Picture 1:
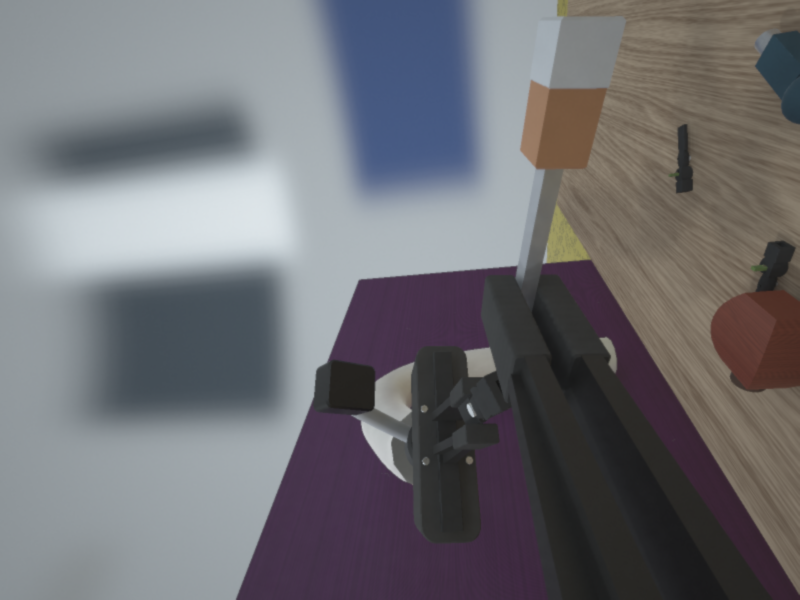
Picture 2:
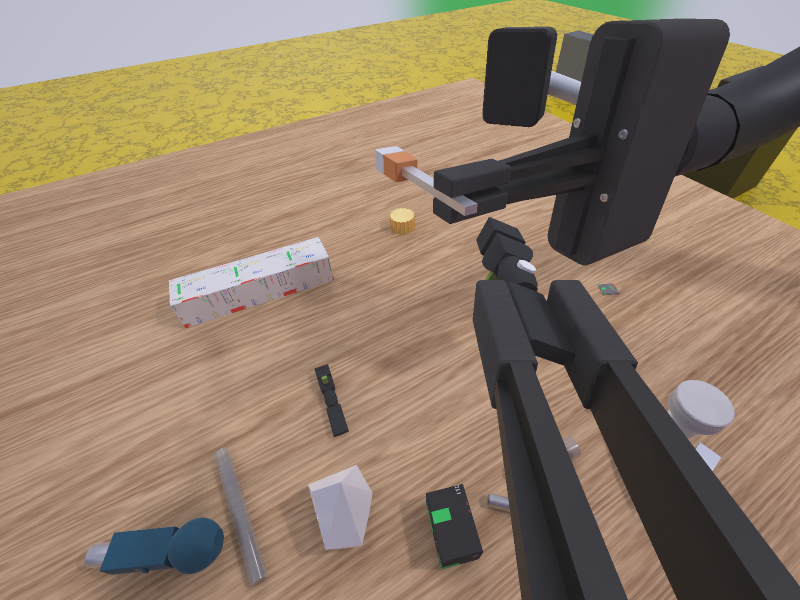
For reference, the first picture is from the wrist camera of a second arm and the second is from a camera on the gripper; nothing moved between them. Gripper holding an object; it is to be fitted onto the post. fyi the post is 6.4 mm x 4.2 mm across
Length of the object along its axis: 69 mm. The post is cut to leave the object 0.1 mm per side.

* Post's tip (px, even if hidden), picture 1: [512, 348]
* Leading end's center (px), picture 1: [505, 387]
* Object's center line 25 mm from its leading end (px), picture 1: [487, 400]
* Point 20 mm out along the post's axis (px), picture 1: [504, 391]
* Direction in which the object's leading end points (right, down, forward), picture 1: [0.07, -0.44, -0.90]
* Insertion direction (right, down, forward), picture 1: [0.00, -0.82, -0.58]
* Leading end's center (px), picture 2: [496, 234]
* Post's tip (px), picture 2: [471, 209]
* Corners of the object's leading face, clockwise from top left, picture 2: [488, 216], [519, 228], [504, 252], [475, 240]
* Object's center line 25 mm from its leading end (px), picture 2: [510, 265]
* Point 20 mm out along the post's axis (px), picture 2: [501, 228]
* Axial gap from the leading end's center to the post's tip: 21.6 mm
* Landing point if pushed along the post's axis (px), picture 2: [464, 214]
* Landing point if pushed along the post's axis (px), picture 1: [514, 341]

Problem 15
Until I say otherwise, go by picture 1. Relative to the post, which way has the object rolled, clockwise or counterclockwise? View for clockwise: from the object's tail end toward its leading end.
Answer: Clockwise

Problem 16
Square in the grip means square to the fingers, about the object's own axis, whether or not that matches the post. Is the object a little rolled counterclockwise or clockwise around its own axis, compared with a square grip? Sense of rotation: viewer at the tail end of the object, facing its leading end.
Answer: Clockwise

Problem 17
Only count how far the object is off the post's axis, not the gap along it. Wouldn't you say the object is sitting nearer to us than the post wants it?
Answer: No

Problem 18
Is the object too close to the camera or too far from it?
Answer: Too far

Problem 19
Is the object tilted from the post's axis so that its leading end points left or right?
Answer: Right

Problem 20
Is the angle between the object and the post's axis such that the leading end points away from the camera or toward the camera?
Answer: Toward

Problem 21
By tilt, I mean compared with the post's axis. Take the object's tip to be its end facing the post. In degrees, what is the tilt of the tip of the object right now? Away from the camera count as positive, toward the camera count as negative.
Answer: -26°
